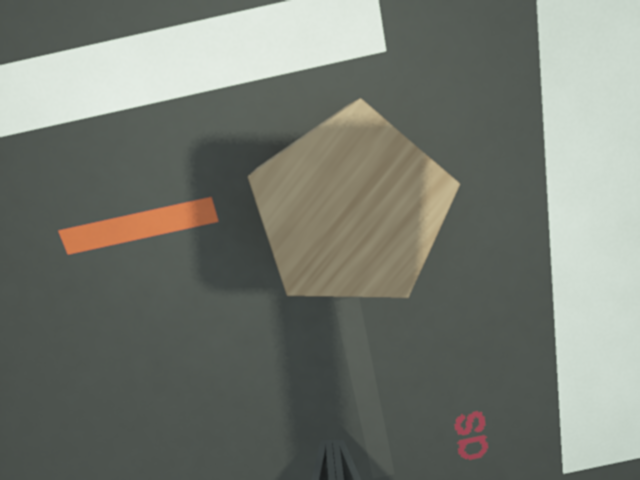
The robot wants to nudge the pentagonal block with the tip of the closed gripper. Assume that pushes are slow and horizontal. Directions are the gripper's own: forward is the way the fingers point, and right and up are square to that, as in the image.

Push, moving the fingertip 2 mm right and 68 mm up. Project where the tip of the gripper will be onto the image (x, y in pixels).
[346, 228]

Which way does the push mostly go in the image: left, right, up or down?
up

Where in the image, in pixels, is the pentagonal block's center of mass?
[348, 205]

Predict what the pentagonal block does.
It slides along with almost no turn.
